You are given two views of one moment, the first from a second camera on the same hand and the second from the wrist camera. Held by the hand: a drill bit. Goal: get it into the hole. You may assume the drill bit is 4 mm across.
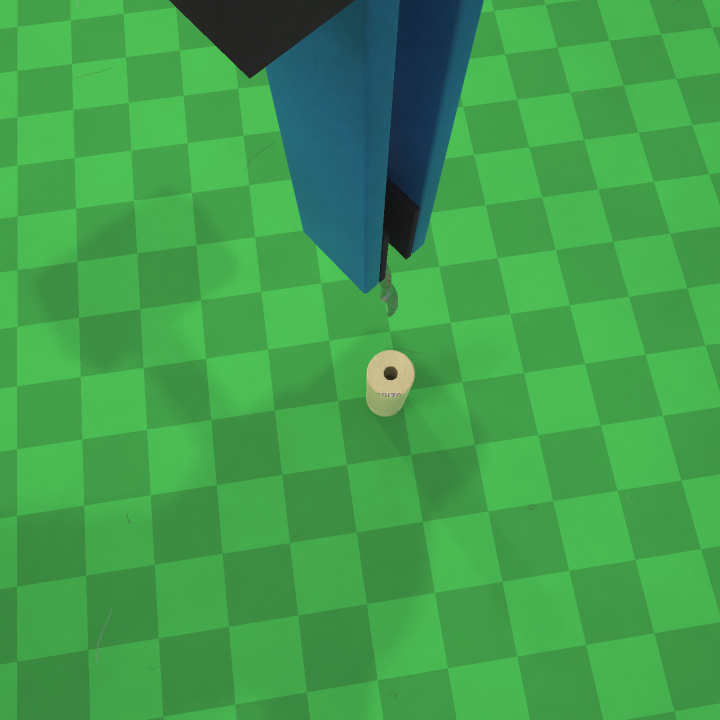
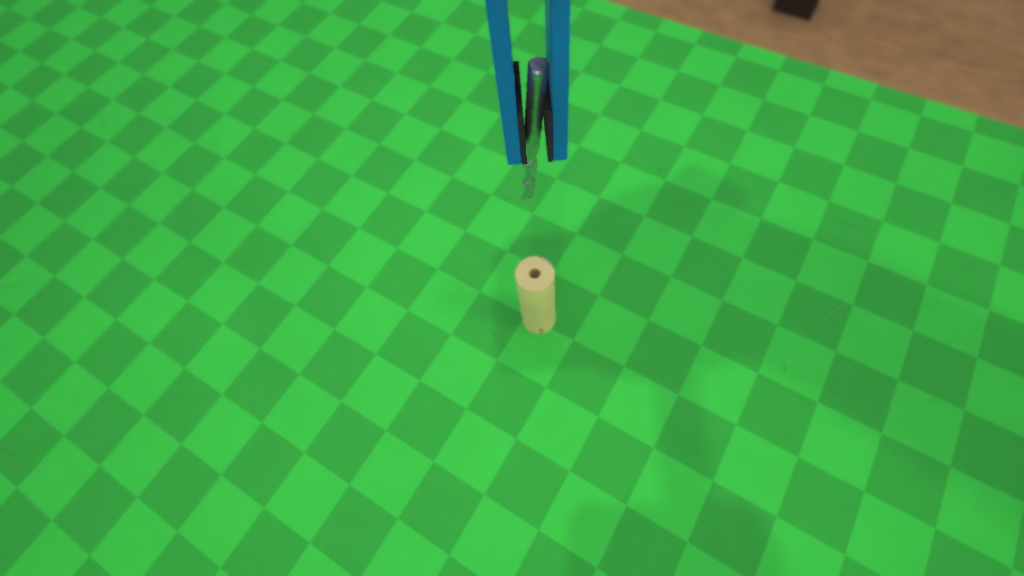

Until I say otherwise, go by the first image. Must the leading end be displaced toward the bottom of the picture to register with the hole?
yes

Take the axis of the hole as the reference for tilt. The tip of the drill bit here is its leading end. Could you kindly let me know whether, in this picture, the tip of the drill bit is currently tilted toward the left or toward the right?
The tip is tilted toward the right.

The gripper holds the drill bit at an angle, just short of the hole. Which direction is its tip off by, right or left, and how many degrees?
Right, 11 degrees

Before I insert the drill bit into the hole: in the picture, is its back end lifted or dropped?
Lifted
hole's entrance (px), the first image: (390, 373)
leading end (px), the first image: (392, 309)
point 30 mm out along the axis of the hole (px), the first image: (396, 349)
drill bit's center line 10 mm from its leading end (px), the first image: (386, 290)
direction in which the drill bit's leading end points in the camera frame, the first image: [0.18, 0.31, 0.93]
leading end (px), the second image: (527, 196)
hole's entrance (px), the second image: (534, 273)
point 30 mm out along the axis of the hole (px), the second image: (530, 232)
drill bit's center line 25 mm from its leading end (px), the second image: (530, 151)
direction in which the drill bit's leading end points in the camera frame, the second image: [-0.02, 0.28, 0.96]
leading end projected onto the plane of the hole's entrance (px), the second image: (535, 280)
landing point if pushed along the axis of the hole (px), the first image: (383, 365)
